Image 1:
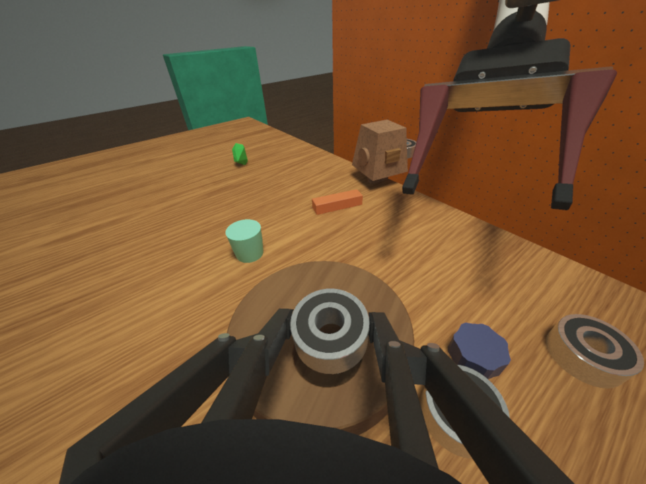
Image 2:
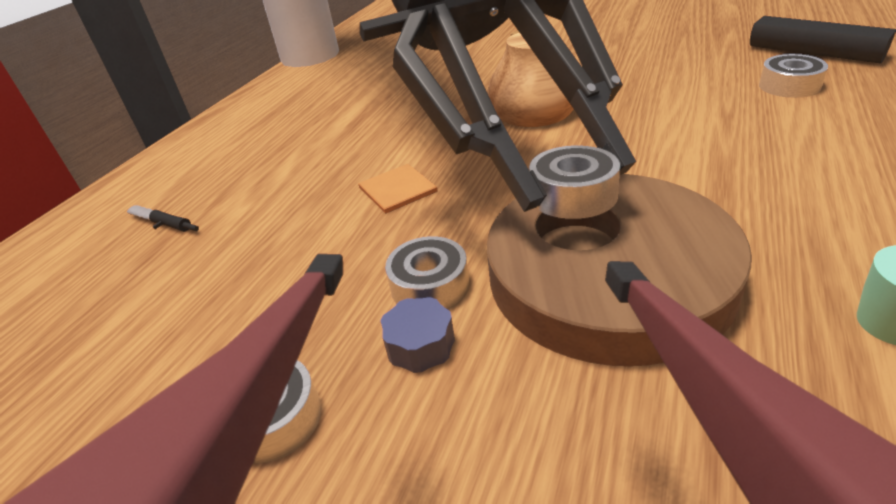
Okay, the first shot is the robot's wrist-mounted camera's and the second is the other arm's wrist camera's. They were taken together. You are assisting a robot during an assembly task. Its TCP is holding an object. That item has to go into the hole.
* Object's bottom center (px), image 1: (330, 336)
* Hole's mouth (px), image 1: (327, 350)
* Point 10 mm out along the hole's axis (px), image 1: (326, 342)
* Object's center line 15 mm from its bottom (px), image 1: (329, 322)
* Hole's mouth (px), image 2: (577, 223)
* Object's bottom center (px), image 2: (573, 195)
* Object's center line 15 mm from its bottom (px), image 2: (573, 168)
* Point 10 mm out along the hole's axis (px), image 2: (578, 207)
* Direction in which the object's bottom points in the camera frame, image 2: [0.12, 0.81, 0.57]
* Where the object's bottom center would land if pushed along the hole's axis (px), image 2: (572, 224)
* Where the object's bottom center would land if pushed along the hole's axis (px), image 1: (331, 351)

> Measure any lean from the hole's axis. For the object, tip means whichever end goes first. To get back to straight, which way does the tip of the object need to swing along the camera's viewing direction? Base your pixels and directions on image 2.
Away from the camera

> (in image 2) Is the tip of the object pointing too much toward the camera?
Yes

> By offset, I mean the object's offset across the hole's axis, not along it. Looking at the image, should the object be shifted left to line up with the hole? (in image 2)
No

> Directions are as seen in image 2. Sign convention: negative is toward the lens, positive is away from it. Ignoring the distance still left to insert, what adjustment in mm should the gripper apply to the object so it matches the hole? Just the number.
1.0

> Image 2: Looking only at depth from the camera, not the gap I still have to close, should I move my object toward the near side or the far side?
Toward the far side.
